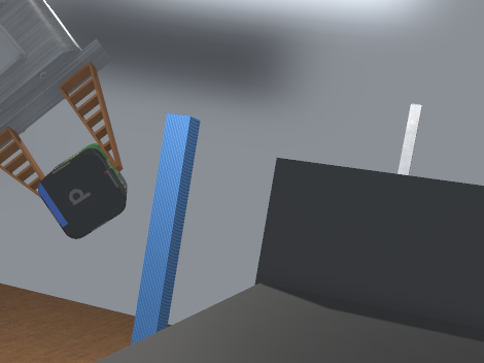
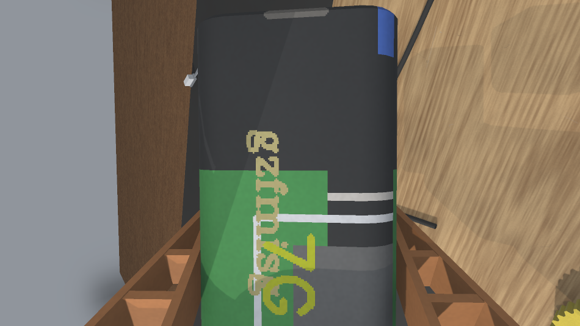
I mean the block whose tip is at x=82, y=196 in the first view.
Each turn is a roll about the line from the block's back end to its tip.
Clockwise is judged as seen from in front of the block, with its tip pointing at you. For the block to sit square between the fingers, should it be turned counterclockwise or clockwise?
Counterclockwise
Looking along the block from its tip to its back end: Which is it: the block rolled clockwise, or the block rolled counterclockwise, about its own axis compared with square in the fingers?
Clockwise
